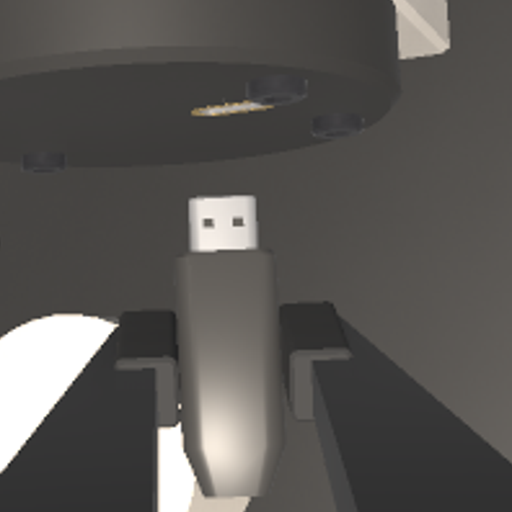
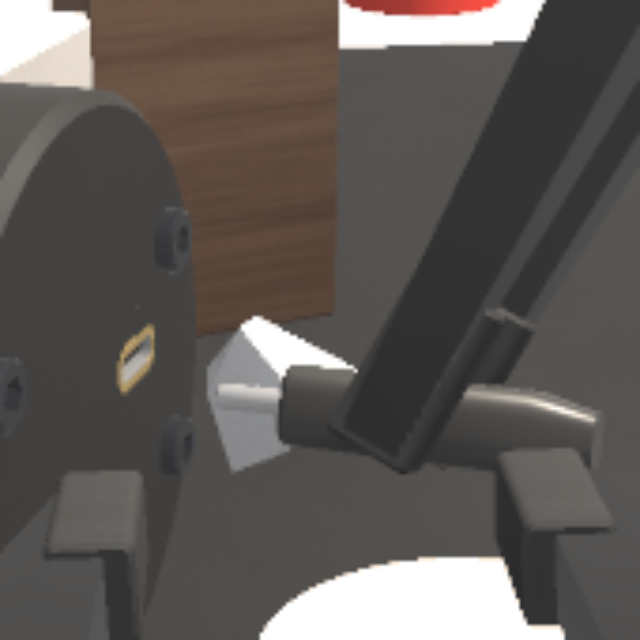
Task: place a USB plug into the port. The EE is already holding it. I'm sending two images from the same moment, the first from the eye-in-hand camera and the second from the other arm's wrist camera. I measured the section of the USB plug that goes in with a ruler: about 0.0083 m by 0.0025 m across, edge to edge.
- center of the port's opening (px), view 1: (232, 108)
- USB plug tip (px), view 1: (221, 197)
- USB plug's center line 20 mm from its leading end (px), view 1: (229, 358)
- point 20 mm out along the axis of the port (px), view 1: (240, 269)
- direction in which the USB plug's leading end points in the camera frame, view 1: [-0.04, -0.99, 0.12]
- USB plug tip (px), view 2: (227, 396)
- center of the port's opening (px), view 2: (136, 358)
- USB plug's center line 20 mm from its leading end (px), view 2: (423, 419)
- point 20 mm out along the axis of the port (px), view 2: (325, 380)
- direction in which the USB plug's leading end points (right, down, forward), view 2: [-0.94, -0.11, 0.32]
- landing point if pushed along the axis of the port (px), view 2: (127, 384)
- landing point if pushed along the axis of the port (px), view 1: (217, 113)

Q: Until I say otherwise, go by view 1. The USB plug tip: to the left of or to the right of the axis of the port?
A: left

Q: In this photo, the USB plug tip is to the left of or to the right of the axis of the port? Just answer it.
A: left

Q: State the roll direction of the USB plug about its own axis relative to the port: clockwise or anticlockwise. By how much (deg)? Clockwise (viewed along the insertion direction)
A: clockwise, 23°

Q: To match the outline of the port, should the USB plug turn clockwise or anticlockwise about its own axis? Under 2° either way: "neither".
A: anticlockwise

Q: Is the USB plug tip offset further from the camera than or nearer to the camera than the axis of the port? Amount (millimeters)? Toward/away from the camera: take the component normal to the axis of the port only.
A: further, 2.6 mm

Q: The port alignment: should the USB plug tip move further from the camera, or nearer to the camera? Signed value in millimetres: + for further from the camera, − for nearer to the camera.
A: -2.6
